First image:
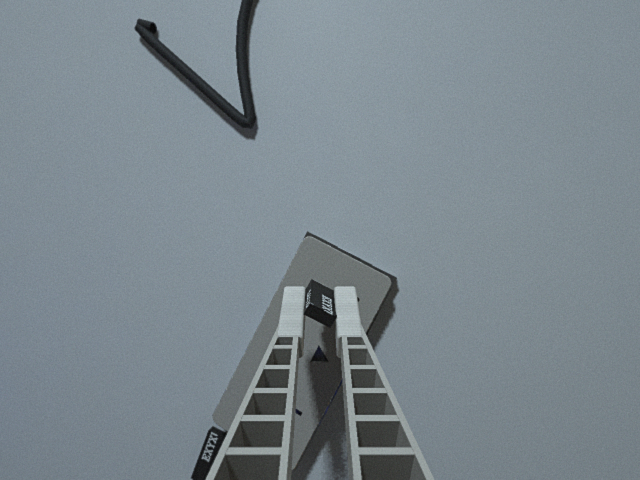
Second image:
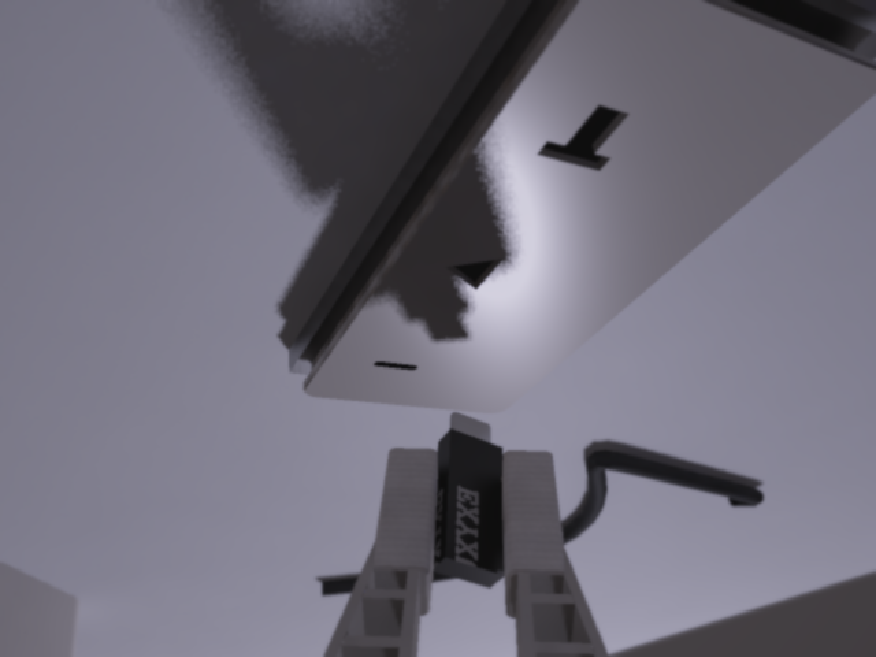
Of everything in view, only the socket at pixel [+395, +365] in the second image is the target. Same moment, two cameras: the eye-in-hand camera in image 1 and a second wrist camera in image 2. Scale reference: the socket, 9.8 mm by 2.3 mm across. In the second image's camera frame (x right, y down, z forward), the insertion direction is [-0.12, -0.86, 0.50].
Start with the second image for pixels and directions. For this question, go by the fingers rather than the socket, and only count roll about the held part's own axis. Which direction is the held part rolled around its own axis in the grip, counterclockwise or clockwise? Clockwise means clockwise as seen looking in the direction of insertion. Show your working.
Across its tip, its midline runs from (452, 413) to (489, 427)
Square in the fingers, that would run from (449, 419) to (492, 420)
So it's rolled about 29° clockwise
=> clockwise

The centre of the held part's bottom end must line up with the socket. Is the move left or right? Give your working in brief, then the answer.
Tip at (470, 420), socket at (395, 365)
Gap along the axis ≈ 11.5 mm
Pushed straight in, it lands at (463, 371)
Its miss has a component of 65.7 px right
Scale that way ≈ 4.74 px/mm
Offset = 65.7 / 4.74 = 13.9 mm
=> left

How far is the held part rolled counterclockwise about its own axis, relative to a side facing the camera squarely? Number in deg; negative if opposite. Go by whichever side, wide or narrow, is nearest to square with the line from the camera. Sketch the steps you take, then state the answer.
Across its tip, its midline runs from (452, 413) to (489, 427)
Square to the camera, that would run from (449, 419) to (492, 420)
So it's rolled about 29° clockwise
=> -29

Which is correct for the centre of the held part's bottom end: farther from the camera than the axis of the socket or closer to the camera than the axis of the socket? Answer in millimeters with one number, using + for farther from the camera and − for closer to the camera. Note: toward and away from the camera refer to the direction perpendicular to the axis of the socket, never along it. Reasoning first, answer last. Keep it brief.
Tip at (470, 420), socket at (395, 365)
Gap along the axis ≈ 11.5 mm
Pushed straight in, it lands at (463, 371)
Its miss has a component of 14.9 px farther from the camera
Scale that way ≈ 2.18 px/mm
Offset = 14.9 / 2.18 = 6.8 mm
=> 6.8

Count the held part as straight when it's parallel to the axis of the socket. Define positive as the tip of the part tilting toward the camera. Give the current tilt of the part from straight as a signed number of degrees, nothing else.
-16

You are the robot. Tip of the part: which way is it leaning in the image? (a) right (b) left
a

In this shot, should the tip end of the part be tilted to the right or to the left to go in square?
It should be tilted to the left.
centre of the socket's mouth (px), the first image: (350, 296)
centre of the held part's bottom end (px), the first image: (320, 284)
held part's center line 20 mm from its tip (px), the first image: (320, 300)
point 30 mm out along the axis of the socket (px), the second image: (411, 505)
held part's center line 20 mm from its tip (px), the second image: (469, 502)
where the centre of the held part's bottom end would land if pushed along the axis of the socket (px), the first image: (323, 283)
